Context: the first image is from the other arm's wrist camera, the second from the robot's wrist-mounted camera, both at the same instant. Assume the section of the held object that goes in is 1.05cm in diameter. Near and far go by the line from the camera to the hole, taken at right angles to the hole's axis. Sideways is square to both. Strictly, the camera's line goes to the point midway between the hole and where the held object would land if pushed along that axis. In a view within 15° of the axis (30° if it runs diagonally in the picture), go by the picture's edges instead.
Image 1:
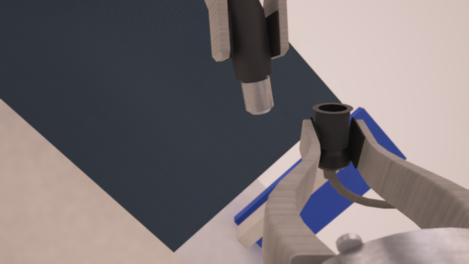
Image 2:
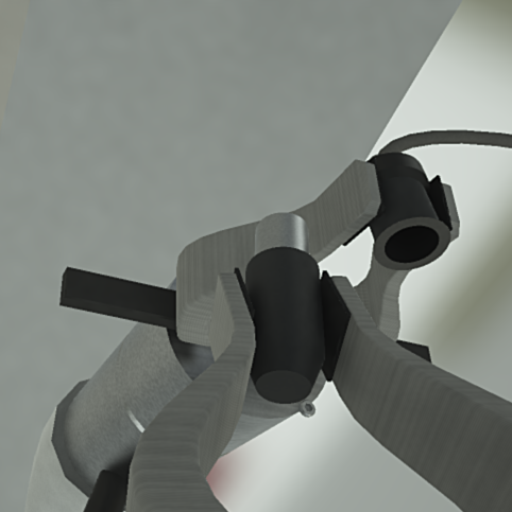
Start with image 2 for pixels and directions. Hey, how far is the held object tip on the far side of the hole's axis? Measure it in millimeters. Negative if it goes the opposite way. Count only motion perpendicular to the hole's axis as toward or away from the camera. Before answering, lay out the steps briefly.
Image 2: tip at (281, 227), hole at (411, 244)
Image 1: tip at (260, 111), hole at (332, 108)
Let g be the gap along the axis, d the offset away from image 2's camera, and s the offset to the right in image 2
s ≈ -23.0 mm
In image 2 it looks -12.1 mm out along the axis: 0.72 g + 0.69 d + 0.07 s = -12.1
In image 1 it looks -1.8 mm out along the axis: 0.96 g - 0.14 d + 0.24 s = -1.8
Solving: g = 1.4 mm, d = -16.7 mm
Final answer: -16.7
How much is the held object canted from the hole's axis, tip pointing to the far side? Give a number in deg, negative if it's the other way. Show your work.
If it were straight, the held object would be seen about 42° from end-on
It's seen about 39° from end-on
Its rear end leans 42 - 39 = 3° to the near side, so its tip points to the far side
Final answer: 3
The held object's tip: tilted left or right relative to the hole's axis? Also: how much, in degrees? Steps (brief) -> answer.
Tip at (281, 227)
30 mm back along its center line: (282, 334)
If it were straight, that would be at (305, 337)
The difference has a component of 20.3 px left
At about 5.83 px/mm, that's 20.3 / 5.83 = 3.5 mm
Its rear end leans asin(3.5 / 30) = 7° that way, so its tip points right
Final answer: 7° right
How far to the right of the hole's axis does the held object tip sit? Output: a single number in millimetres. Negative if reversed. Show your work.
Tip at (281, 227), hole at (411, 244)
Gap along the axis ≈ 1.5 mm
Pushed straight in, it lands at (280, 222)
Its miss has a component of 118.4 px left
Scale that way ≈ 5.14 px/mm
Offset = 118.4 / 5.14 = 23.0 mm
Final answer: -23.0
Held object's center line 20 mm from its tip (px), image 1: (251, 58)
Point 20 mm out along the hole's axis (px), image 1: (335, 55)
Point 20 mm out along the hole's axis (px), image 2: (439, 314)
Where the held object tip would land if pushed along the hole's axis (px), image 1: (260, 114)
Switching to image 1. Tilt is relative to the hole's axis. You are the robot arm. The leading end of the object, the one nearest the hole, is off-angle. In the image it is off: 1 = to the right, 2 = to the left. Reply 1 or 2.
1
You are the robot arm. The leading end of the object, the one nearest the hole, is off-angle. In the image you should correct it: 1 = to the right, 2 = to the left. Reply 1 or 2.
2
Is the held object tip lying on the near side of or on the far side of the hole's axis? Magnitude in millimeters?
8.9 mm to the near side
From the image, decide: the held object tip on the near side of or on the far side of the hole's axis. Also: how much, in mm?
8.9 mm to the near side
